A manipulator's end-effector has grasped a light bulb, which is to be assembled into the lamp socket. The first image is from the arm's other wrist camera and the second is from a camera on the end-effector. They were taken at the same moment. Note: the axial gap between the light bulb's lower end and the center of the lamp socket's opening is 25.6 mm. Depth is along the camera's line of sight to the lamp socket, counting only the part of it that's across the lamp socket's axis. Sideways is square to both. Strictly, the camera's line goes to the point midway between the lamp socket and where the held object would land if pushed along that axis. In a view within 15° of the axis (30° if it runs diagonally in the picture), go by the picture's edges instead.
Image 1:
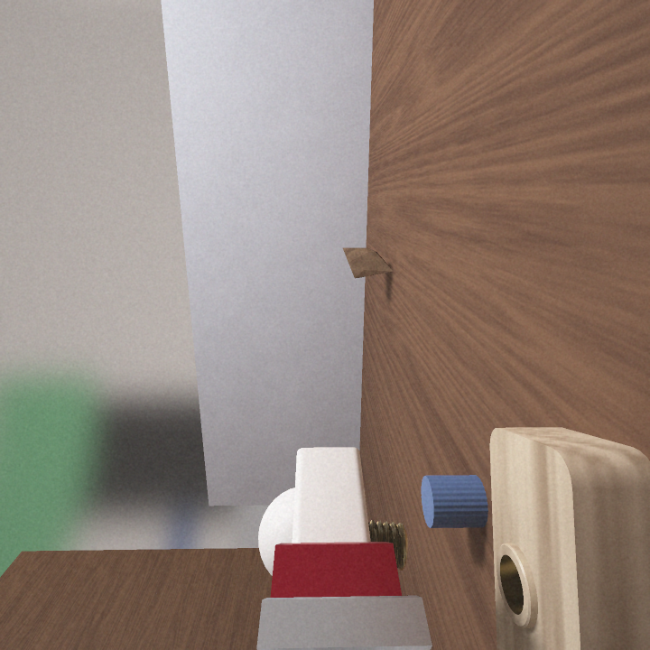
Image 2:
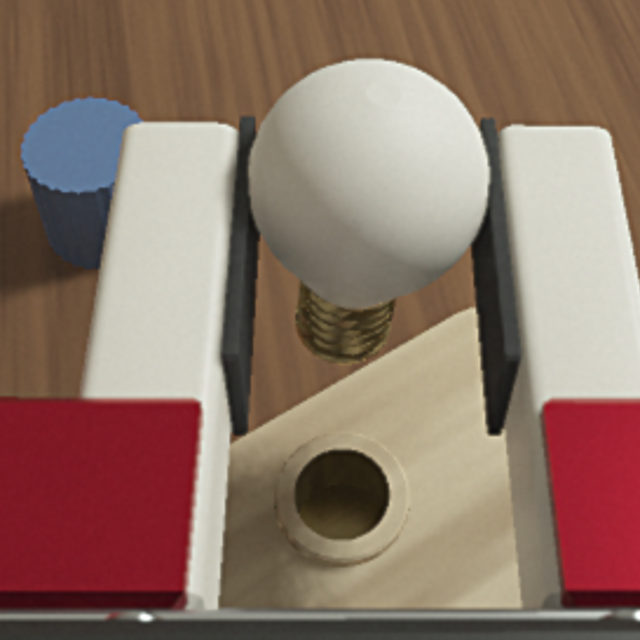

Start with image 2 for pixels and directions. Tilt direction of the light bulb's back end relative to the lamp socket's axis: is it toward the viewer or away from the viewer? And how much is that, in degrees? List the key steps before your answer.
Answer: Leading end at [341, 326]
30 mm back along its center line: [371, 161]
If it were straight, that would be at [343, 175]
The difference has a component of 15.3 px away from the viewer
At about 7.42 px/mm, that's 15.3 / 7.42 = 2.1 mm
Its back end leans asin(2.1 / 30) = 4° that way, so its leading end points toward the viewer
Answer: 4° away

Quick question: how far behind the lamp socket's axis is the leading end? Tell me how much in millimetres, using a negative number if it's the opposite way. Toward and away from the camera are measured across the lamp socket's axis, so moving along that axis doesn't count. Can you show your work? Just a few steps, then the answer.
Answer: Image 2: leading end at [341, 326], lamp socket at [342, 493]
Image 1: leading end at [403, 546], lamp socket at [511, 583]
Let g be the gap along the axis, d the offset away from image 2's camera, and s the offset to the right in image 2
s ≈ -0.4 mm
In image 2 it looks 19.9 mm out along the axis: 0.39 g + 0.92 d = 19.9
In image 1 it looks 25.9 mm out along the axis: 0.93 g + 0.18 d - 0.32 s = 25.9
Solving: g = 25.6 mm, d = 10.8 mm
Answer: 10.8

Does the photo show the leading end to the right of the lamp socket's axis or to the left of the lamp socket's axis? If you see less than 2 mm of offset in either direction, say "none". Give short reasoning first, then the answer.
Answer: Leading end at [341, 326], lamp socket at [342, 493]
Gap along the axis ≈ 25.6 mm
Pushed straight in, it lands at [340, 421]
Its miss has a component of 2.7 px to the left
Scale that way ≈ 7.23 px/mm
Offset = 2.7 / 7.23 = 0.4 mm
Answer: none
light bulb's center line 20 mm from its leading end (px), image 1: [331, 538]
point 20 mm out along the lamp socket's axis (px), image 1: [432, 585]
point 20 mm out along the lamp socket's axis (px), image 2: [343, 425]
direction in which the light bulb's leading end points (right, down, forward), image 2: [-0.12, 0.69, 0.71]
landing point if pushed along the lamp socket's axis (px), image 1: [495, 545]
